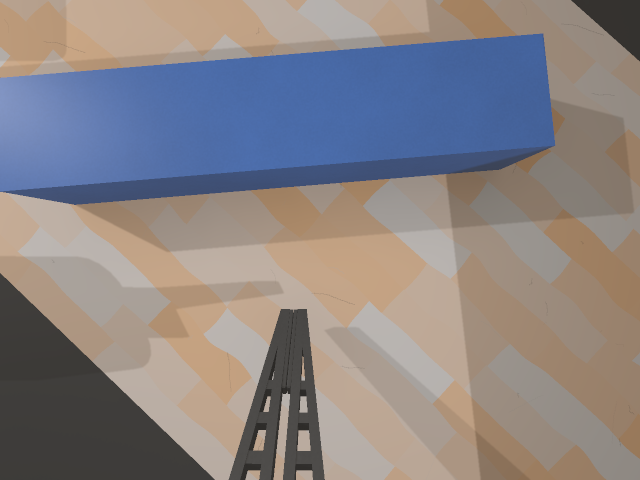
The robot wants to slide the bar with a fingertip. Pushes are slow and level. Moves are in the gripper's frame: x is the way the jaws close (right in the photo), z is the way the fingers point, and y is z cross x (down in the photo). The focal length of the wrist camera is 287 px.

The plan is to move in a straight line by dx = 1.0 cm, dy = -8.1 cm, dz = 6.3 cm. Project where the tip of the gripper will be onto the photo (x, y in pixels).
(320, 59)

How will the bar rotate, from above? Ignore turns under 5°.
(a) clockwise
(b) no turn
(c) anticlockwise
c
